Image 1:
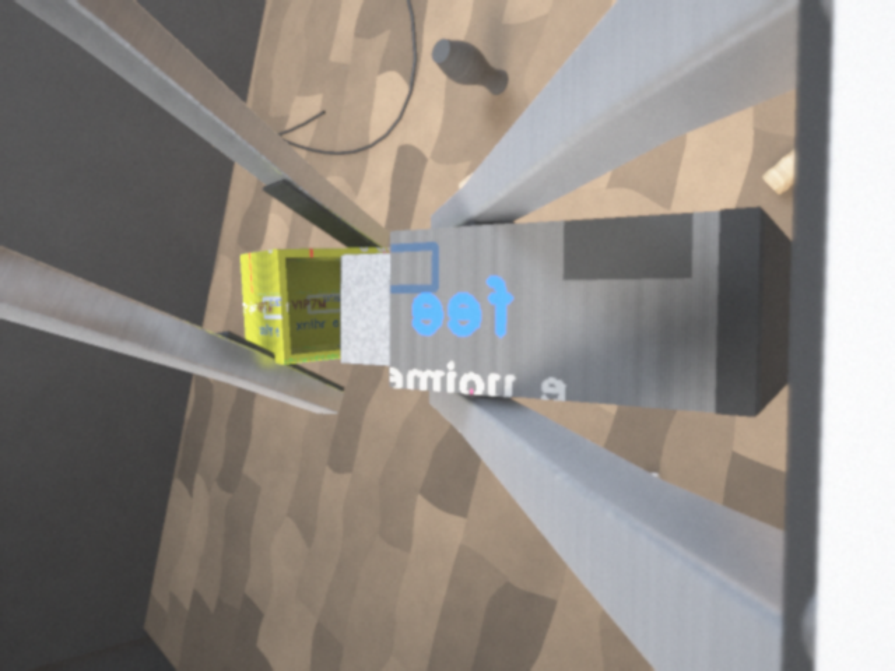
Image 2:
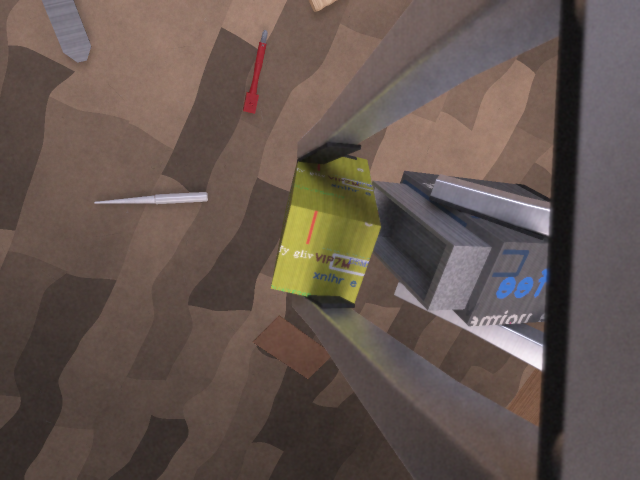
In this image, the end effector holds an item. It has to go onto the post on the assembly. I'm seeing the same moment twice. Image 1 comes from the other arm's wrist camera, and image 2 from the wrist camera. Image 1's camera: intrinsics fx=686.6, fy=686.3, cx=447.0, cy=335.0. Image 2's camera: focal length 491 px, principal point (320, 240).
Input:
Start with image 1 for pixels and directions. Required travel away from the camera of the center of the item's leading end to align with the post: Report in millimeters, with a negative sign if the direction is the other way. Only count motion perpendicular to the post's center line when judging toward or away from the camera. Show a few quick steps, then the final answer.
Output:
Image 1: leading end at (379, 301), post at (406, 309)
Image 2: leading end at (361, 225), post at (397, 239)
Let g be the gap along the axis, d the offset away from image 1's camera, and s the offset downward in image 1
s ≈ -2.1 mm
In image 1 it looks 7.1 mm out along the axis: 0.83 g - 0.56 d = 7.1
In image 2 it looks 12.0 mm out along the axis: 0.81 g + 0.53 d + 0.27 s = 12.0
Solving: g = 12.1 mm, d = 5.2 mm
Final answer: -5.2
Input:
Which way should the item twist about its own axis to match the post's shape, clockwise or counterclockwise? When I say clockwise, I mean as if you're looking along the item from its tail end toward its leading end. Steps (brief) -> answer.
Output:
Across its leading end, its midline runs from (376, 248) to (381, 354)
Matched to the post, that would run from (379, 248) to (379, 354)
So it's rolled about 4° clockwise
Final answer: Counterclockwise
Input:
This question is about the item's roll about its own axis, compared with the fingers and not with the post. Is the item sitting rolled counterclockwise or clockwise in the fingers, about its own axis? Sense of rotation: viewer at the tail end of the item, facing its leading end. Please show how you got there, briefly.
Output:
Across its leading end, its midline runs from (376, 248) to (381, 354)
Square in the fingers, that would run from (397, 253) to (360, 350)
So it's rolled about 27° clockwise
Final answer: Clockwise
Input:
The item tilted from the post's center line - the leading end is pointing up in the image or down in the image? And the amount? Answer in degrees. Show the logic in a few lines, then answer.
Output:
Leading end at (379, 301)
20 mm back along its center line: (343, 301)
If it were straight, that would be at (320, 301)
The difference has a component of 0.3 px down in the image
At about 3.6 px/mm, that's 0.3 / 3.6 = 0.1 mm
Its tail end leans asin(0.1 / 20) = 0° that way
Final answer: 0 deg
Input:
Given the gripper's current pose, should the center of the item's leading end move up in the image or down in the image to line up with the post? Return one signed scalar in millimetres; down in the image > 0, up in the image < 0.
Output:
+2.1
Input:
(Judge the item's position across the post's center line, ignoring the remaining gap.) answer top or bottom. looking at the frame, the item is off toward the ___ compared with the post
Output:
top
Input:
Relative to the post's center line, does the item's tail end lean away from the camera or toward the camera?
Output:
Away
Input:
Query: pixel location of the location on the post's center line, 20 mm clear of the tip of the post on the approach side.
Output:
(342, 309)
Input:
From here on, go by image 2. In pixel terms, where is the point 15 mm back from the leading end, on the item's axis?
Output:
(317, 215)
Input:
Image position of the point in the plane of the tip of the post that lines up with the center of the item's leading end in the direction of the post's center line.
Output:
(391, 226)
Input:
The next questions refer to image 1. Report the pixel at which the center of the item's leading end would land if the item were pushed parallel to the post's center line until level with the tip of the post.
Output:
(418, 301)
